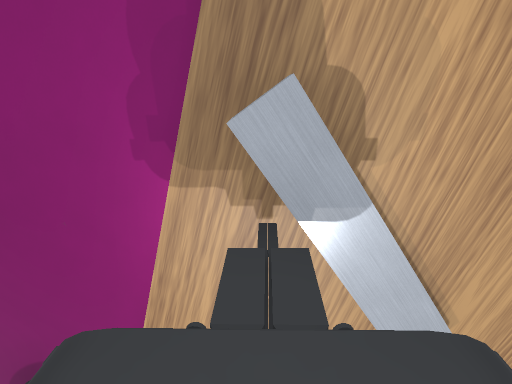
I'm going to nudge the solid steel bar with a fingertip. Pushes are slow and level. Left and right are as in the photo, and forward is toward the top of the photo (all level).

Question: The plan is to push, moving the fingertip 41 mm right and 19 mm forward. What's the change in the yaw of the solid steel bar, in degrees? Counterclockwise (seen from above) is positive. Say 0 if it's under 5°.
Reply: -18
